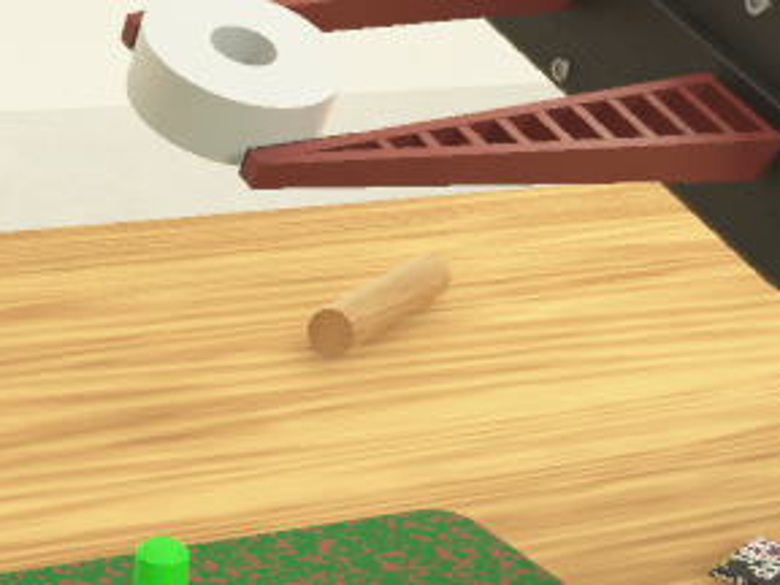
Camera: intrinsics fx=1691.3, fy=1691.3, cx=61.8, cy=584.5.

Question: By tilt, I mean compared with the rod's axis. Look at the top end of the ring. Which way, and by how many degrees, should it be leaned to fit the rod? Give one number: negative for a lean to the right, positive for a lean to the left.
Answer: +12°
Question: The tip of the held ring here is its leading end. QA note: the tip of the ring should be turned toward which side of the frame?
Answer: Right
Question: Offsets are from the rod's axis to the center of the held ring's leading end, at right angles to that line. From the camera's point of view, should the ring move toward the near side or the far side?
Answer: Toward the near side.
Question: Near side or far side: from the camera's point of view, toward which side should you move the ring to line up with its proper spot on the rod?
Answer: Near side
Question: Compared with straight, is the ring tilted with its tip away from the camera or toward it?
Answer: It's tilted with its tip away from the camera.
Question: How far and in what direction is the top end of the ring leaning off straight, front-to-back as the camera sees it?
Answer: 20° toward the camera
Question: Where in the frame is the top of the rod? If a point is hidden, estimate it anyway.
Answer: (163, 544)
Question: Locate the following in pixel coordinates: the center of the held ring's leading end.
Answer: (223, 106)
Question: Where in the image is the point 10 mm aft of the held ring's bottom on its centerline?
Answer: (240, 56)
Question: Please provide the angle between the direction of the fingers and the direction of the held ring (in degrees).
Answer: 90
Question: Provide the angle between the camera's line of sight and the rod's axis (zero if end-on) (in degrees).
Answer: 64
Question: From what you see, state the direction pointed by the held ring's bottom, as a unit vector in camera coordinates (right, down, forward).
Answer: [-0.22, 0.65, 0.73]
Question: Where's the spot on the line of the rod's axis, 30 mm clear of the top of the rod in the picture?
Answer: (174, 400)
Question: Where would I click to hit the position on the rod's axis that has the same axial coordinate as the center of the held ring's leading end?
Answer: (196, 109)
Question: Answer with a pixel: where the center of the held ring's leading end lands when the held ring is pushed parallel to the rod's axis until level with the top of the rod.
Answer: (188, 537)
